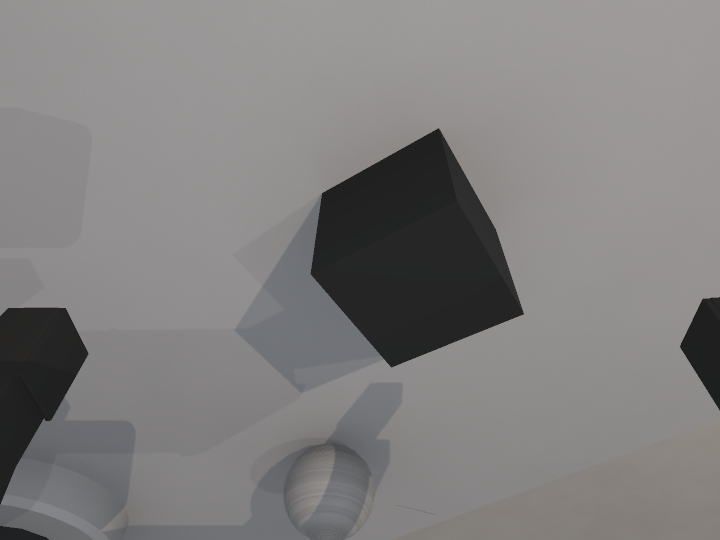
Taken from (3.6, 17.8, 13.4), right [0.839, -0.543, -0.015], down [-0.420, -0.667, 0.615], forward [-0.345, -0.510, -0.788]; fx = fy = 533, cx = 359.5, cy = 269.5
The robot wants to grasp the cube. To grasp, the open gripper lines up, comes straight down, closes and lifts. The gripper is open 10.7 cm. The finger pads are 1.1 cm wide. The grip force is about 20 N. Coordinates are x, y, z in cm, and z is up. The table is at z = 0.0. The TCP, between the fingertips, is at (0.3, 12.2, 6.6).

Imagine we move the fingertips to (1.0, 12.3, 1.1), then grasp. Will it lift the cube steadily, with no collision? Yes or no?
No
